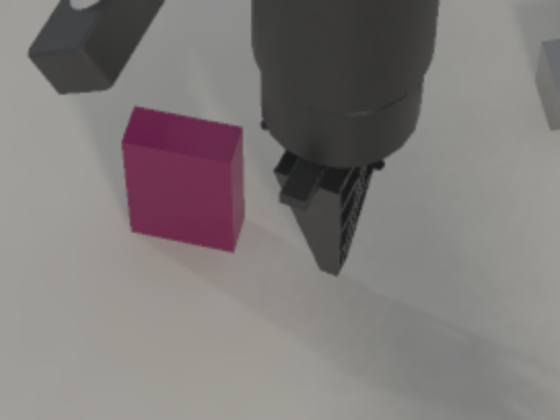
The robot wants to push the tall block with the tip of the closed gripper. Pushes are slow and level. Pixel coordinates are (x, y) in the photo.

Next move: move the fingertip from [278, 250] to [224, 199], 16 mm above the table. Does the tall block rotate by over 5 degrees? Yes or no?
Yes
